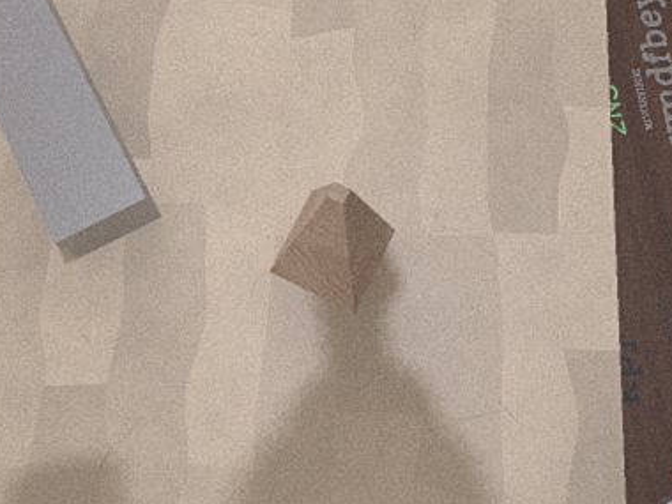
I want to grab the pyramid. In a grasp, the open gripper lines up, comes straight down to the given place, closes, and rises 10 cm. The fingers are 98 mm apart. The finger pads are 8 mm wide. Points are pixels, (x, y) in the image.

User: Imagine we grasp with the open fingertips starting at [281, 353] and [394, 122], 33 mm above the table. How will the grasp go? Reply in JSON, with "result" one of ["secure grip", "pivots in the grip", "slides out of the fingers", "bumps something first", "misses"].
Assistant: {"result": "secure grip"}
